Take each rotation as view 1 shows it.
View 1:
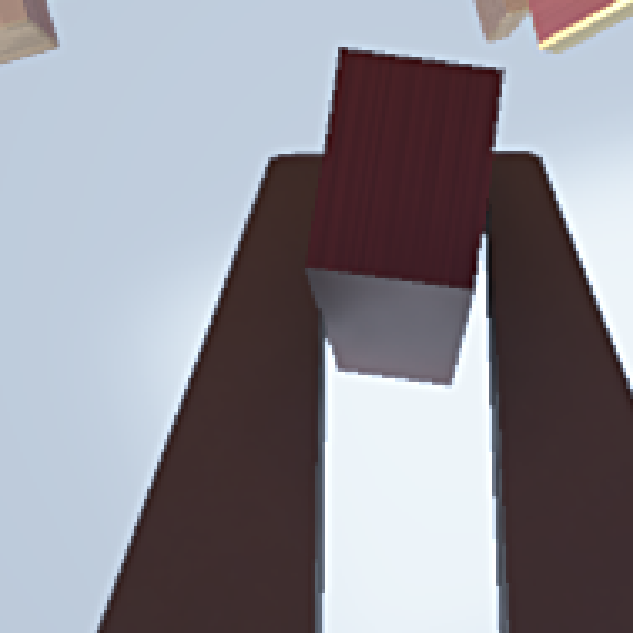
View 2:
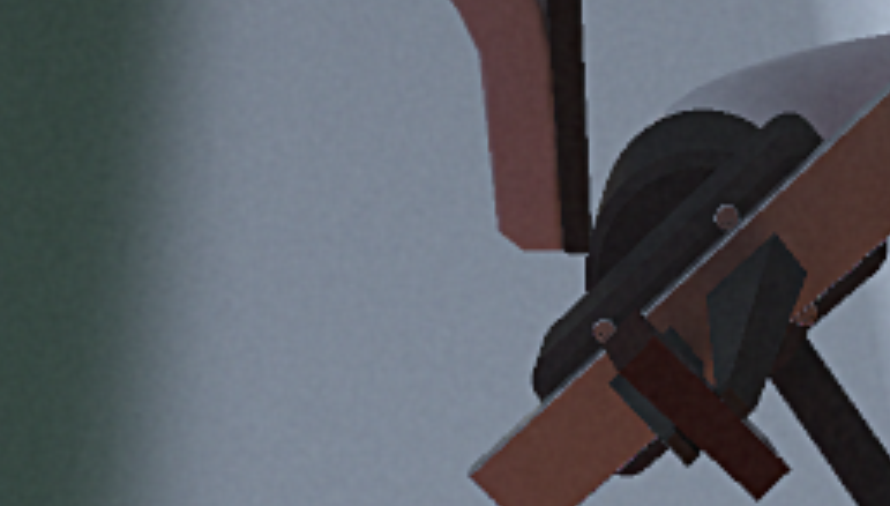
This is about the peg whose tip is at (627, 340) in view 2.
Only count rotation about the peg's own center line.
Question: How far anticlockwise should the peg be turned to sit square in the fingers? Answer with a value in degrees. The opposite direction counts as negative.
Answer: 9
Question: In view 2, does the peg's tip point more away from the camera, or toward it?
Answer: toward
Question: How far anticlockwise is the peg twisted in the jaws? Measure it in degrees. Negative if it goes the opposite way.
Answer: -9
